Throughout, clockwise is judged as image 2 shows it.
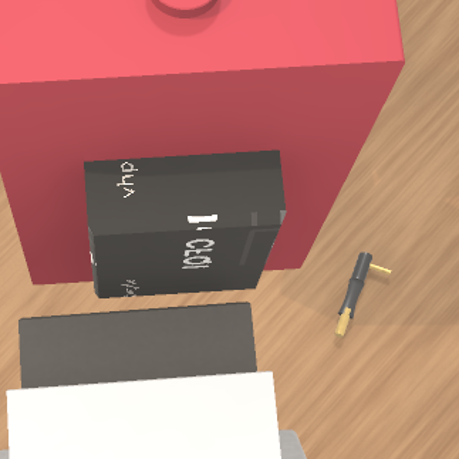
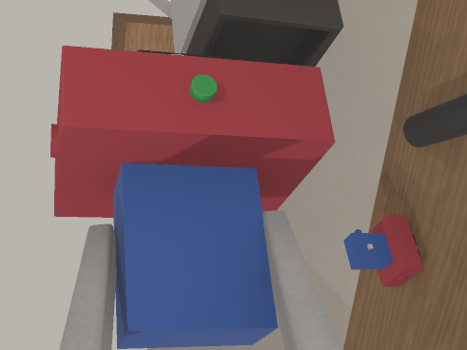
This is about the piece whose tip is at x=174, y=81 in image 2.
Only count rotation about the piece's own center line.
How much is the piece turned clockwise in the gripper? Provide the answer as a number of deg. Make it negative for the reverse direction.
14.6

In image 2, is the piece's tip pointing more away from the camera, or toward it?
away
